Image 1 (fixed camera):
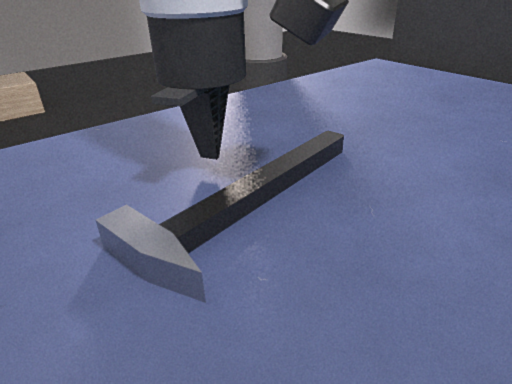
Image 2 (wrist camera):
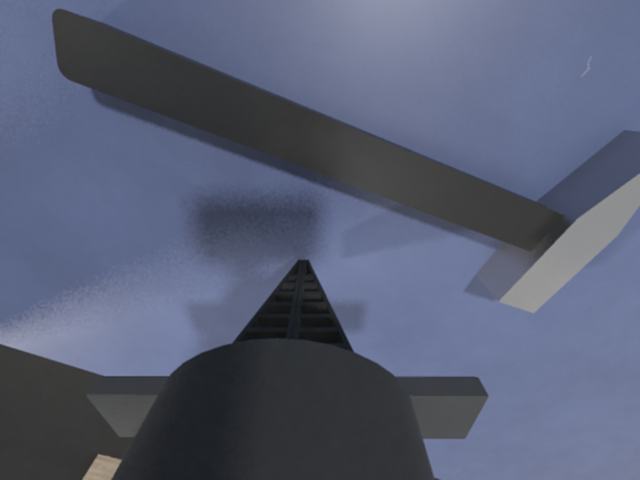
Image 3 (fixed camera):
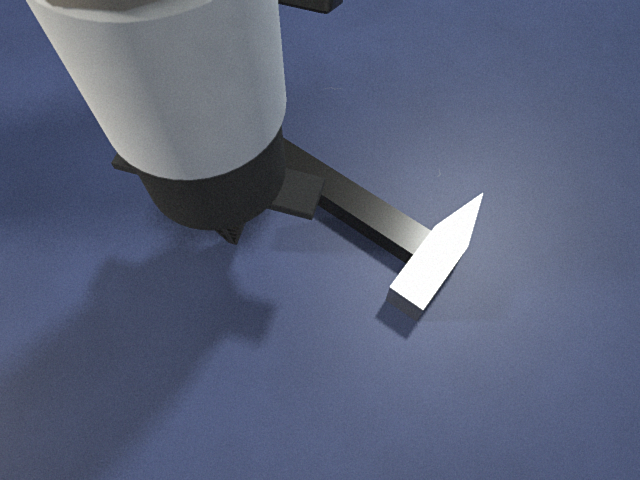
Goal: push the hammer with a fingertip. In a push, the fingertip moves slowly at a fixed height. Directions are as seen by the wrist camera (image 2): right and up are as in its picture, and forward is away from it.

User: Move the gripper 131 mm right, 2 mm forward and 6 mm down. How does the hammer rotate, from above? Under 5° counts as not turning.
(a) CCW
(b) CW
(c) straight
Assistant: a

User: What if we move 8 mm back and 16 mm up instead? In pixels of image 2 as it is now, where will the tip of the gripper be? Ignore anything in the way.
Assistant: (303, 240)

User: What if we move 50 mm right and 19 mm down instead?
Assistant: (400, 308)

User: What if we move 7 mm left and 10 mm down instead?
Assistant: (289, 292)
